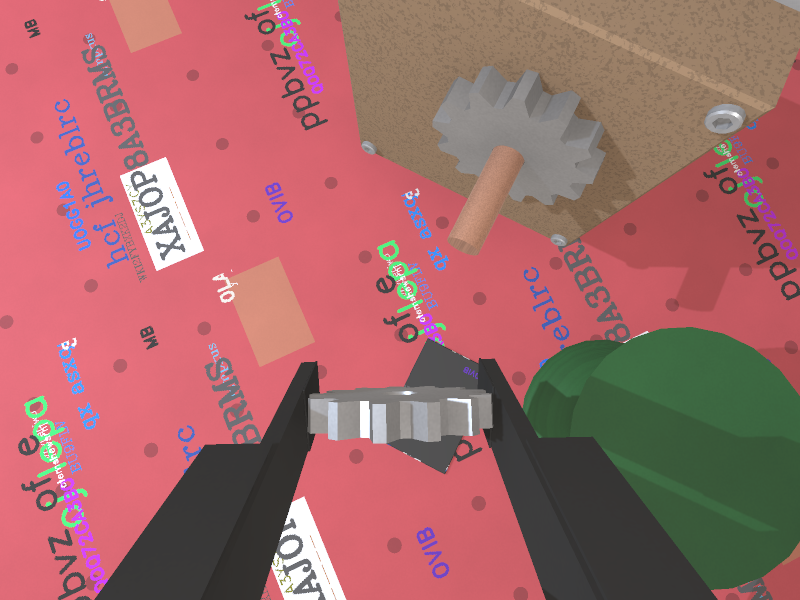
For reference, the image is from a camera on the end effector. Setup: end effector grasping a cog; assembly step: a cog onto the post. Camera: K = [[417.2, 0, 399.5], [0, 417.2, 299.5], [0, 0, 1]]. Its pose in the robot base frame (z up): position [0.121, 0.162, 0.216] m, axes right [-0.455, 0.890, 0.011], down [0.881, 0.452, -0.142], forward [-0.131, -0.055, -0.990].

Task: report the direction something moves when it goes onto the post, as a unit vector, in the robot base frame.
[-1.00, 0.00, 0.00]
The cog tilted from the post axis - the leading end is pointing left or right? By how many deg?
left, 28°
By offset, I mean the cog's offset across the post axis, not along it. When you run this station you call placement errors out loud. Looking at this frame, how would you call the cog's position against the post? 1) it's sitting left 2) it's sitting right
2
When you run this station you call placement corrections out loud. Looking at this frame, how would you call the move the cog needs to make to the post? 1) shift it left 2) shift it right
1
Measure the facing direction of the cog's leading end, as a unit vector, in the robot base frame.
[-0.88, -0.47, 0.01]
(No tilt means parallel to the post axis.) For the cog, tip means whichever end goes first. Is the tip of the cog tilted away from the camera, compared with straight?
No
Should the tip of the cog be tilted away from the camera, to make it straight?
Yes
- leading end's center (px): (399, 393)
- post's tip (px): (462, 246)
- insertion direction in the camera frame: [0.46, -0.88, 0.13]
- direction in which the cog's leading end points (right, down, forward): [-0.02, -0.99, 0.13]
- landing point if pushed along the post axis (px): (469, 252)
